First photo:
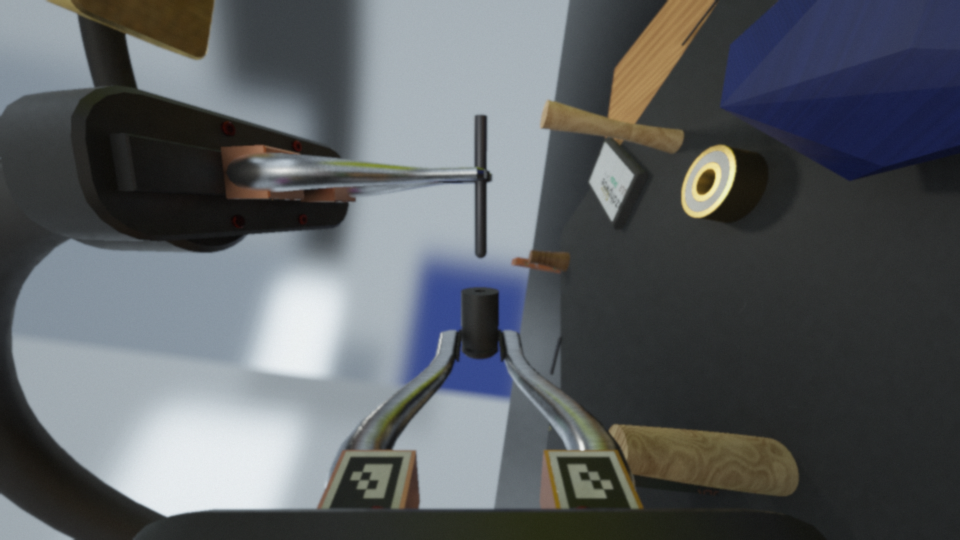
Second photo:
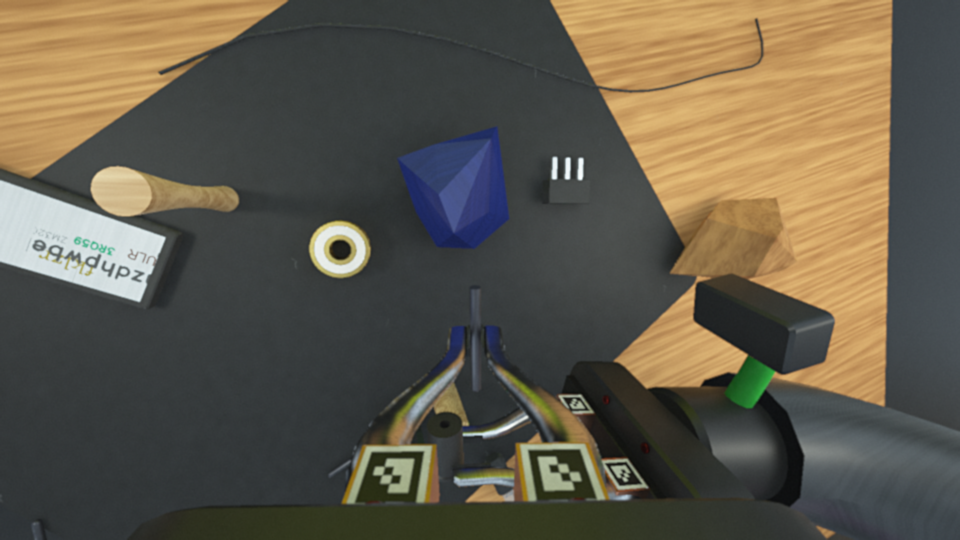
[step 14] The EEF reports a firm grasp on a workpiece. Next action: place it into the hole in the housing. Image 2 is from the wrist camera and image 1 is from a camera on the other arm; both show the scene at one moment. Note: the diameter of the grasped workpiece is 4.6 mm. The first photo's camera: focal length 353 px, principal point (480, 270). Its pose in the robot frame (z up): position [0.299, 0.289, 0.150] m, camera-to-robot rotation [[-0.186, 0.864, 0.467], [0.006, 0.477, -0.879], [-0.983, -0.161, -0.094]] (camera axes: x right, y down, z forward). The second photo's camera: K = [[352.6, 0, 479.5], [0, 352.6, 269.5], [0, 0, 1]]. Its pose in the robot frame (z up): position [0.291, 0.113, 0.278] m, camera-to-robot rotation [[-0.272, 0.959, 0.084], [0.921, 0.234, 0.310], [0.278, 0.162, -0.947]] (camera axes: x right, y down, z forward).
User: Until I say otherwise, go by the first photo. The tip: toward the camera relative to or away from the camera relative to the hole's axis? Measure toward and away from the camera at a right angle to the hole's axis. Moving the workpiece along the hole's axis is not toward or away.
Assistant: Toward
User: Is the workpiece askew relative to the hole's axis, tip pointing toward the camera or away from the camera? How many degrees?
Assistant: 0 deg
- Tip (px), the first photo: (480, 258)
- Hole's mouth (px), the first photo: (480, 290)
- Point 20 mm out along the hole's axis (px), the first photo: (480, 242)
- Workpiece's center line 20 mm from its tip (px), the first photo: (480, 203)
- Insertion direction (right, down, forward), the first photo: [0.00, 0.99, 0.16]
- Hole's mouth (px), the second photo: (444, 424)
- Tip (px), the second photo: (475, 390)
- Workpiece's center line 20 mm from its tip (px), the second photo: (475, 351)
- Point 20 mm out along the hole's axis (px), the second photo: (443, 387)
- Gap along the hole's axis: 15.5 mm
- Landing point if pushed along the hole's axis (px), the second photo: (476, 418)
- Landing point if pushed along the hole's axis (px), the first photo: (480, 299)
